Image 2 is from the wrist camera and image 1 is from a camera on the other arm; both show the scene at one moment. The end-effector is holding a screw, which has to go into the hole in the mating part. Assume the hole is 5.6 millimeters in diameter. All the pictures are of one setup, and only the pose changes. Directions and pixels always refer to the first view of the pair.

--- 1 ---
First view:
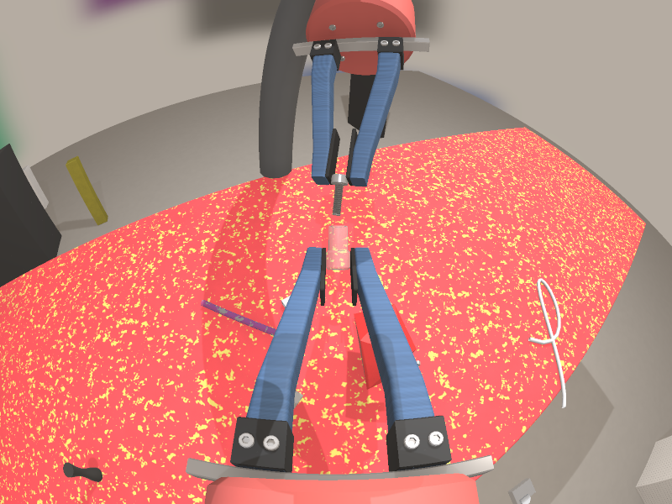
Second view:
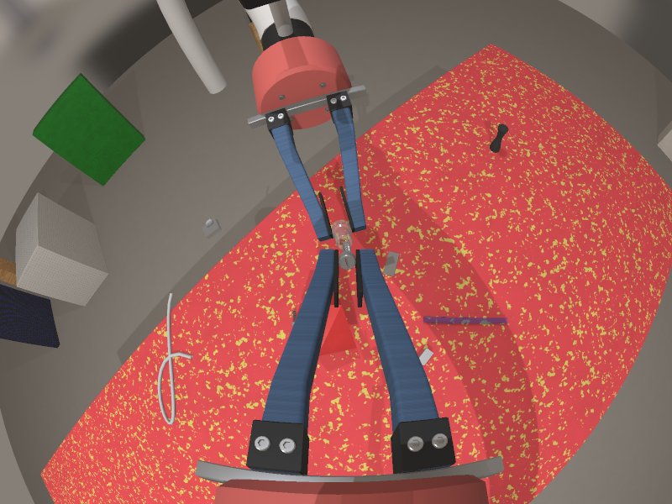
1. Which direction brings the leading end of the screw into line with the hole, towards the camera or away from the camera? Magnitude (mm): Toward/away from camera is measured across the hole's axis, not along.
Away, 2.0 mm
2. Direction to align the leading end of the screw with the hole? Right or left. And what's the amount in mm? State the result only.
Right, 1.1 mm
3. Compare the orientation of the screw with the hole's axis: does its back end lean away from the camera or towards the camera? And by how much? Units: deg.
Towards, 1°

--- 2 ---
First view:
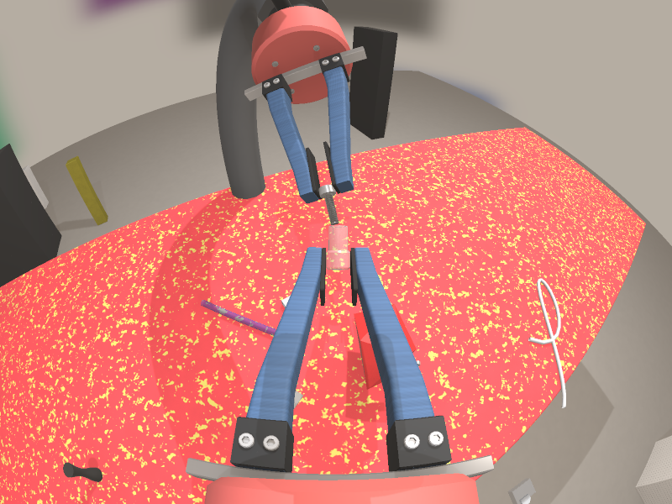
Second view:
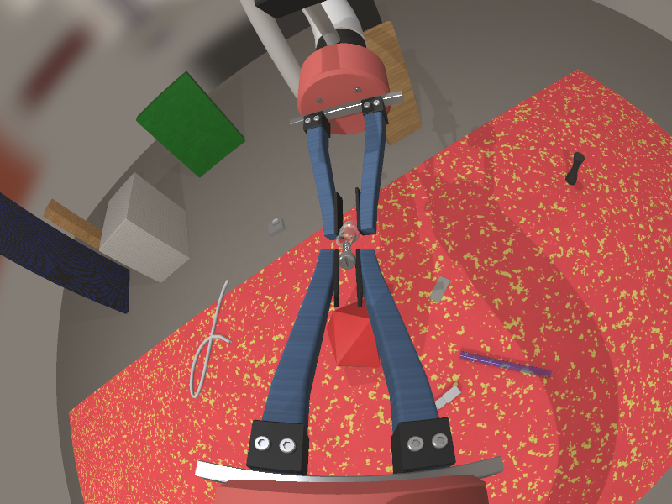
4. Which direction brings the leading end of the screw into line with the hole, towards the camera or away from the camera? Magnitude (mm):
Towards, 1.1 mm
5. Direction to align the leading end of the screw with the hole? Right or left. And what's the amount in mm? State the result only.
Right, 1.9 mm
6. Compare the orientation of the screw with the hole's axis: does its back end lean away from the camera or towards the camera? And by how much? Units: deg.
Away, 8°

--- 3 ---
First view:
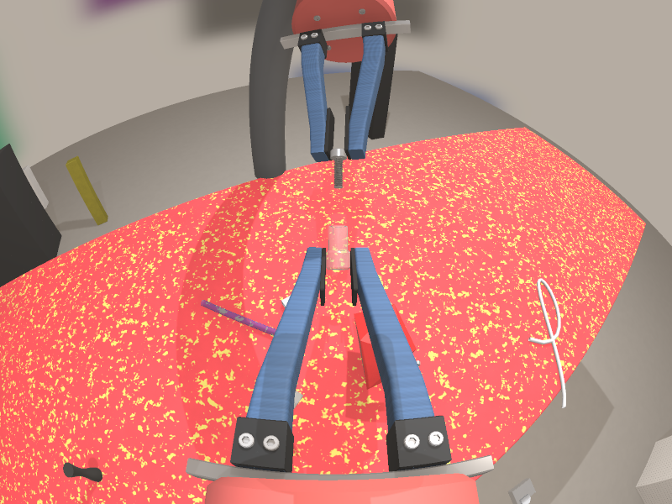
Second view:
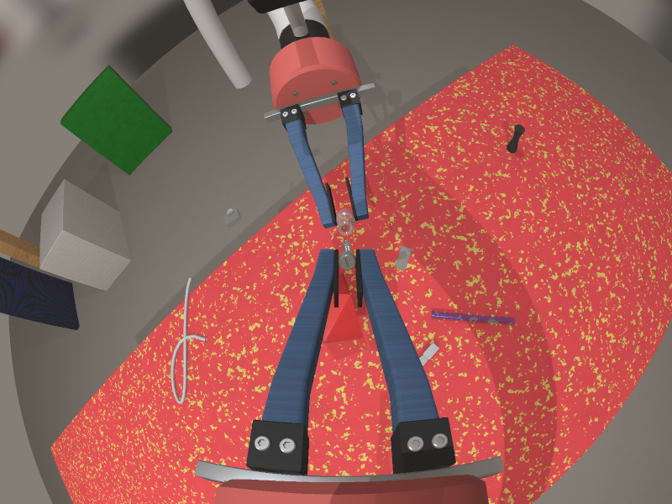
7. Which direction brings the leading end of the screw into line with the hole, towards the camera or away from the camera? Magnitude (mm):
0.0 mm
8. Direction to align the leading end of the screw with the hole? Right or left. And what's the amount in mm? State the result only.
0.0 mm
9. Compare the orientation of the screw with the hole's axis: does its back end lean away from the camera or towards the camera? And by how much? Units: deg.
0°

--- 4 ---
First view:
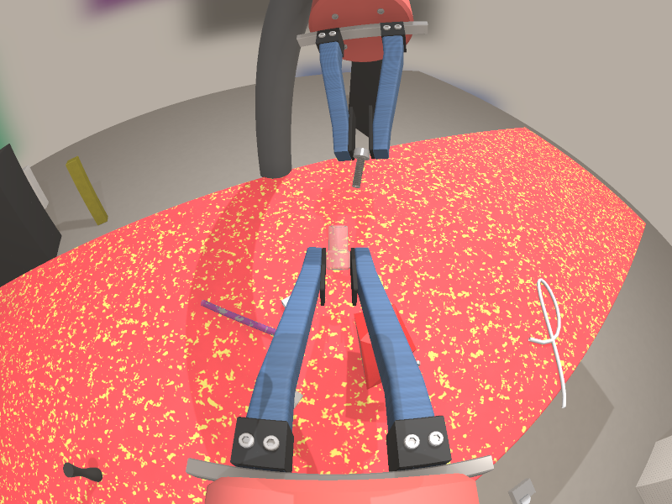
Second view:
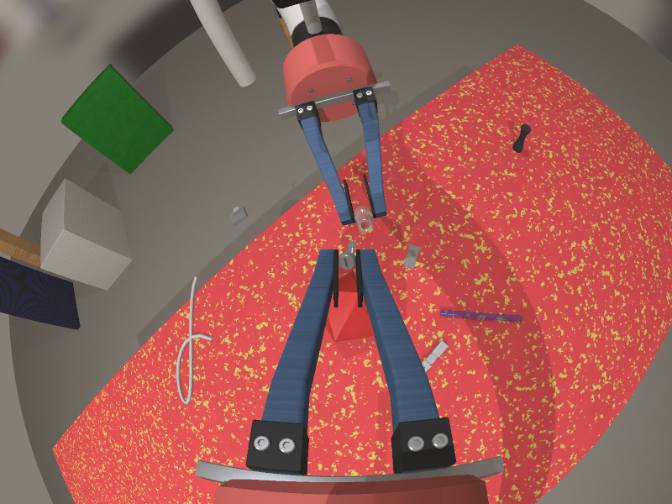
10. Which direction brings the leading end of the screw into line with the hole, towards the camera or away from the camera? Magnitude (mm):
Away, 0.1 mm
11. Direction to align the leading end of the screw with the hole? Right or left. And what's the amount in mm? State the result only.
Left, 9.9 mm
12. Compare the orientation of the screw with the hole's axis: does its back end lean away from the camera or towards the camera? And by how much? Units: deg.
Towards, 2°

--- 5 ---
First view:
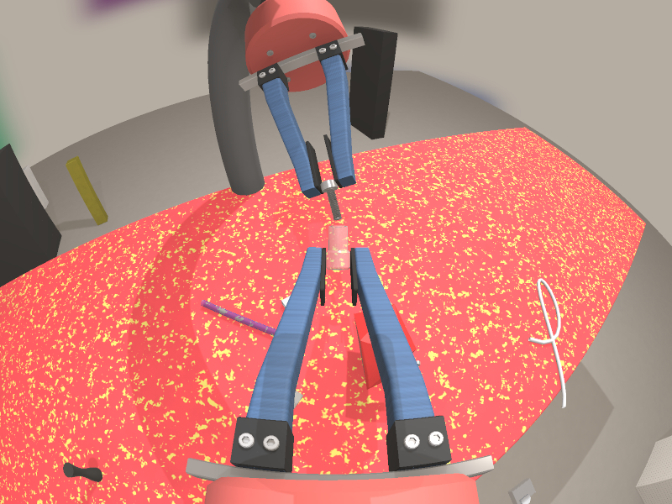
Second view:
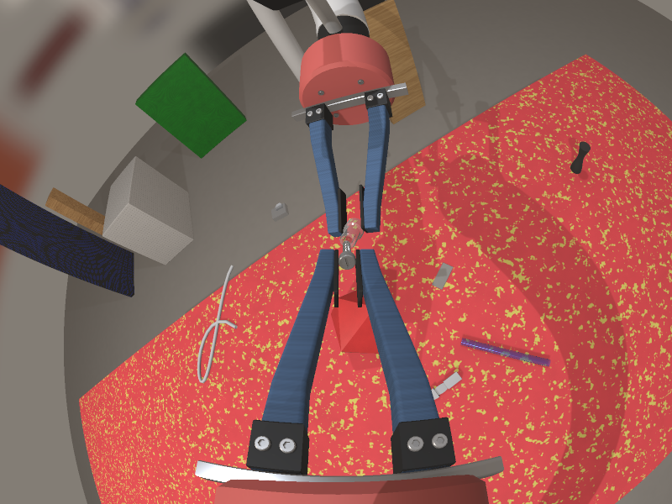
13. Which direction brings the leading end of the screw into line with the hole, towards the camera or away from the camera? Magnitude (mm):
0.0 mm
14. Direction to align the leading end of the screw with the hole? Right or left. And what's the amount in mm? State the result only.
Right, 0.1 mm
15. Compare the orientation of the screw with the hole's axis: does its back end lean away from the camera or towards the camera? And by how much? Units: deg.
Away, 4°

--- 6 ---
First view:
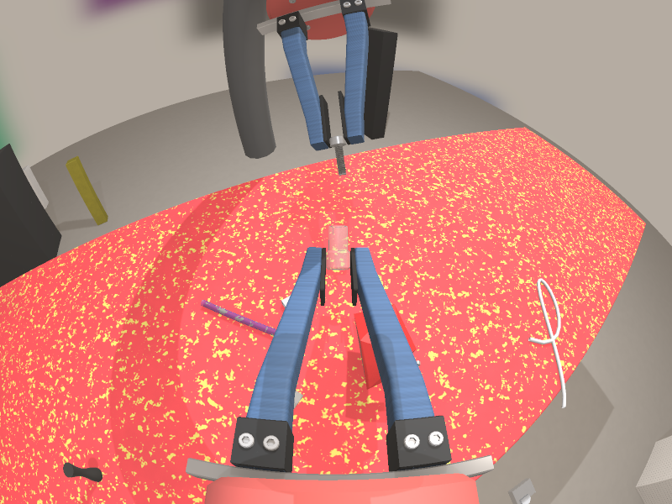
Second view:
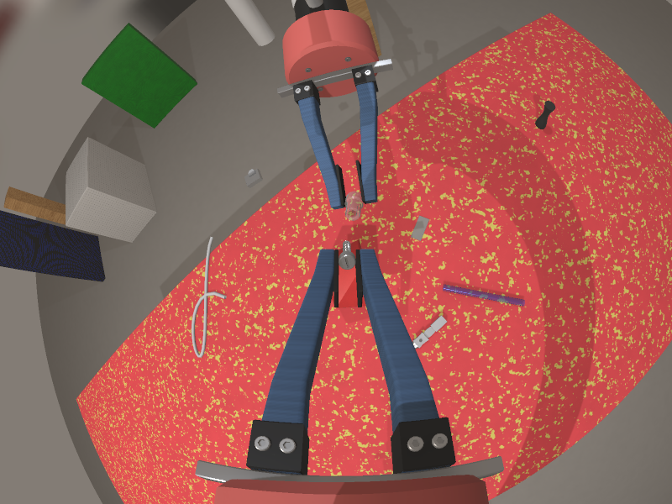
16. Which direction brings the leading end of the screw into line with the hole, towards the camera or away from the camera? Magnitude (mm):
Towards, 2.4 mm
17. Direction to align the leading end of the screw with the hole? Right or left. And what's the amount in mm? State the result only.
Left, 2.3 mm
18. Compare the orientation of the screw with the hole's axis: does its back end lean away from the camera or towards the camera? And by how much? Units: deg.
Towards, 8°
